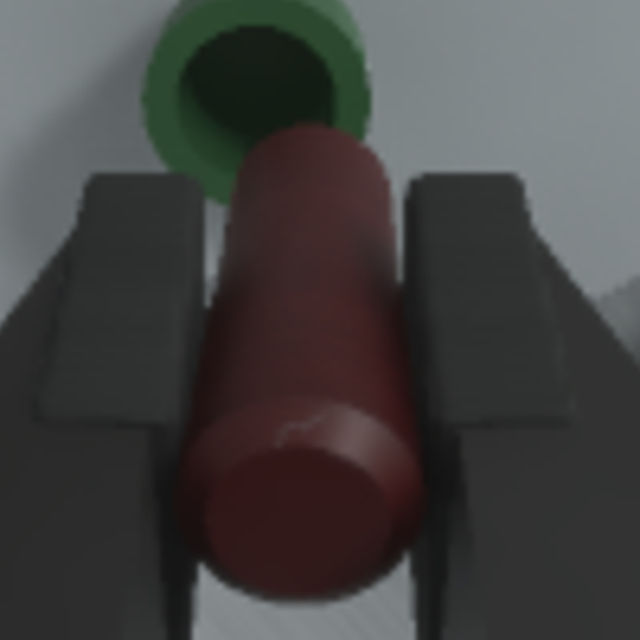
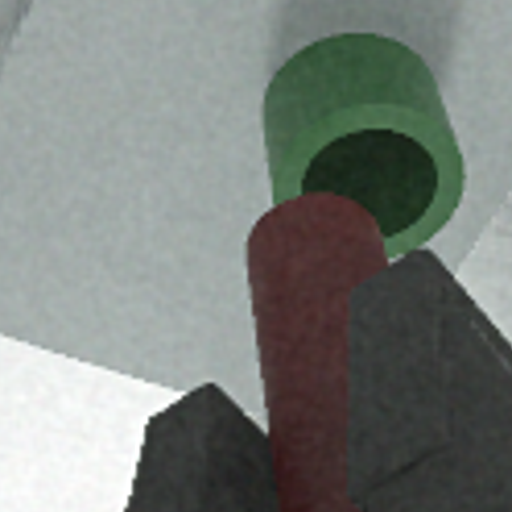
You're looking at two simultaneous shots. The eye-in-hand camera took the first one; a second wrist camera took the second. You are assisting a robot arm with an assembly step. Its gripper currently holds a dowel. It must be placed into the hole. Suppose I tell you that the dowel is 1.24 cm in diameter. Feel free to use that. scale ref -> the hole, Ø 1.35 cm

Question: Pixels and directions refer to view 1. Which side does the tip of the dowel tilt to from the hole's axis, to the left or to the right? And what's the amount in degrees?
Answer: right, 1 deg
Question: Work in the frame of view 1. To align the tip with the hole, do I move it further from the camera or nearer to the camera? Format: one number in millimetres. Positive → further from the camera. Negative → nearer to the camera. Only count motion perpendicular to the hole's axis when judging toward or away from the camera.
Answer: -5
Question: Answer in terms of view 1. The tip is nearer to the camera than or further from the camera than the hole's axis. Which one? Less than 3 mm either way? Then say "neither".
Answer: further
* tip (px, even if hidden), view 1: [312, 193]
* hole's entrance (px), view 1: [256, 103]
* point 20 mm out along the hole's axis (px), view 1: [247, 179]
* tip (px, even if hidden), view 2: [311, 237]
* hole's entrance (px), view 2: [369, 186]
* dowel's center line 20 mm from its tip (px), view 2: [342, 390]
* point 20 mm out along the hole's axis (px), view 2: [403, 323]
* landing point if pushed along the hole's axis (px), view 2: [301, 181]
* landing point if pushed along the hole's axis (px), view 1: [311, 159]
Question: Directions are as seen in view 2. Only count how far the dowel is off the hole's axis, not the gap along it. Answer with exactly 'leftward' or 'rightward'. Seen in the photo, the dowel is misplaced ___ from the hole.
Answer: leftward
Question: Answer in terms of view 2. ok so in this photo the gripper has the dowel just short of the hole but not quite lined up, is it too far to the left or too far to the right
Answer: too far to the left
